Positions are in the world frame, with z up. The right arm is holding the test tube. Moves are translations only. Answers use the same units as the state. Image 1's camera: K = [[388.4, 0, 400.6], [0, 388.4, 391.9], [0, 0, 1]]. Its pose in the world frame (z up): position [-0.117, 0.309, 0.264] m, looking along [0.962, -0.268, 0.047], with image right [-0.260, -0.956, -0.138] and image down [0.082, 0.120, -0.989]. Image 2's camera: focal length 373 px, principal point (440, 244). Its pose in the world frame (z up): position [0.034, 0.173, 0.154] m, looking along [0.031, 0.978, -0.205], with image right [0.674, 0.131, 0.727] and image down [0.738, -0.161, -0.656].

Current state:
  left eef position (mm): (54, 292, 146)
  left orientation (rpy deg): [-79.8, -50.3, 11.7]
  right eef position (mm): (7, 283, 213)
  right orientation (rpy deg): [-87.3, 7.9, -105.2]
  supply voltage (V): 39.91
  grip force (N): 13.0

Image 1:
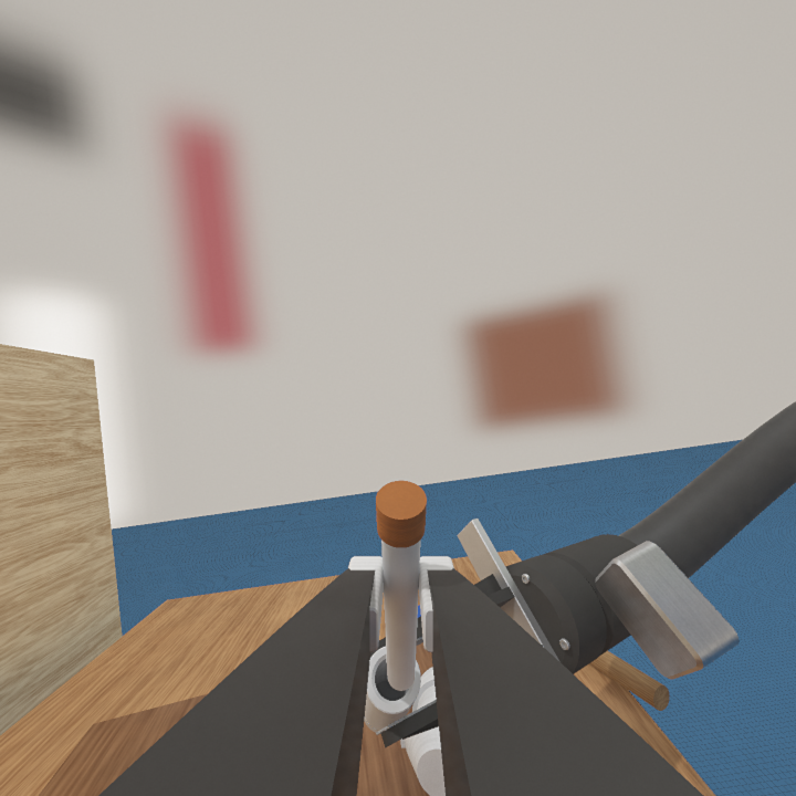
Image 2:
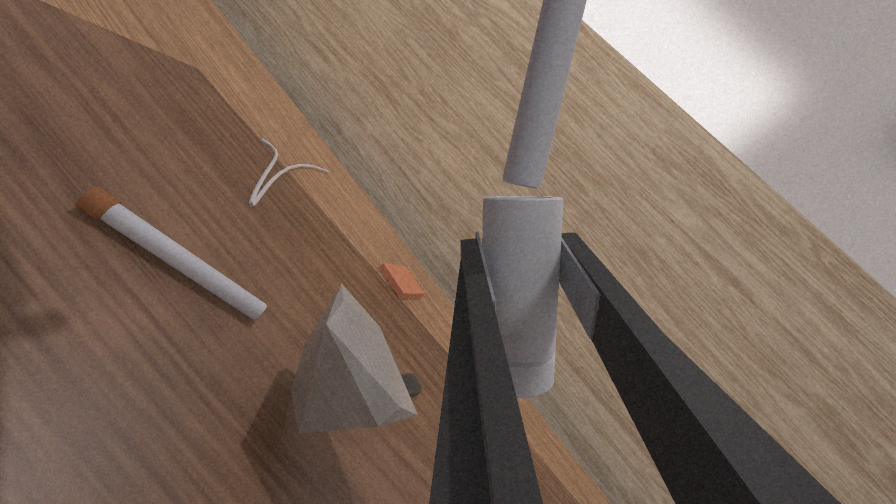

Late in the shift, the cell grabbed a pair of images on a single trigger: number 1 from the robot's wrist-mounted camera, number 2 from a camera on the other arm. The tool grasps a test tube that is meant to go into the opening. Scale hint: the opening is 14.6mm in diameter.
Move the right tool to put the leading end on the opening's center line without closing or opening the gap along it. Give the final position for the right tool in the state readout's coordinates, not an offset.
(8, 286, 214)
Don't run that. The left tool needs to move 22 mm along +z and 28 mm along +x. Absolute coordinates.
(82, 292, 168)
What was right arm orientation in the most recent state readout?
[-87.3, 7.9, -105.2]
